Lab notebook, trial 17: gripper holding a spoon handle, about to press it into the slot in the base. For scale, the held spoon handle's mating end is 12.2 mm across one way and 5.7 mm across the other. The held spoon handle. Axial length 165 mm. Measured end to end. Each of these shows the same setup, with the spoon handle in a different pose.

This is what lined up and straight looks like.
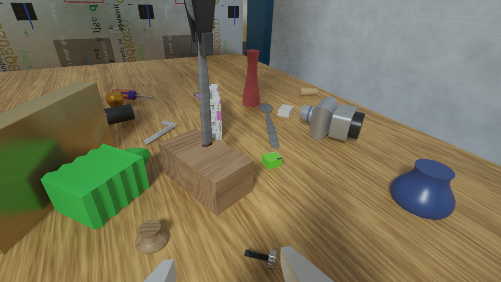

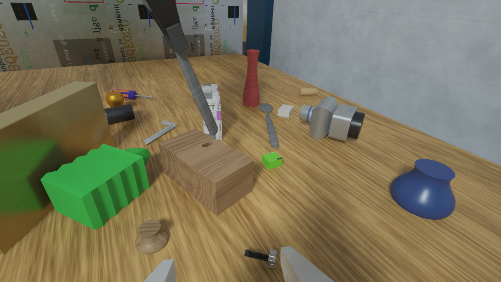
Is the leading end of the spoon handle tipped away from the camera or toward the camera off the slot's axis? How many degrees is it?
Away, 12°
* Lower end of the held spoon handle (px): (215, 133)
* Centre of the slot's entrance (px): (207, 144)
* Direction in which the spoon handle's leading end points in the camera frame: [0.22, 0.69, 0.69]

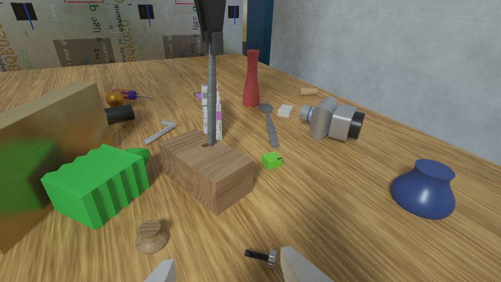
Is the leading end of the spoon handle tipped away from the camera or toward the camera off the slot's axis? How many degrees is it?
Toward, 3°
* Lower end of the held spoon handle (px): (211, 144)
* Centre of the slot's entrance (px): (207, 144)
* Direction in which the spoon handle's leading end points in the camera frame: [-0.07, 0.89, 0.45]

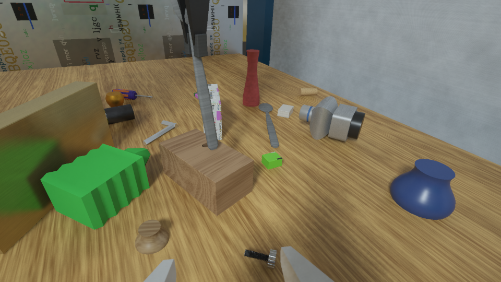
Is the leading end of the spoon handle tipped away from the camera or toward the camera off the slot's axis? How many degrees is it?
Toward, 8°
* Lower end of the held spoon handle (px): (213, 149)
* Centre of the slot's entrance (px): (207, 144)
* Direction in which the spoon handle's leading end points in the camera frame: [0.11, 0.91, 0.40]
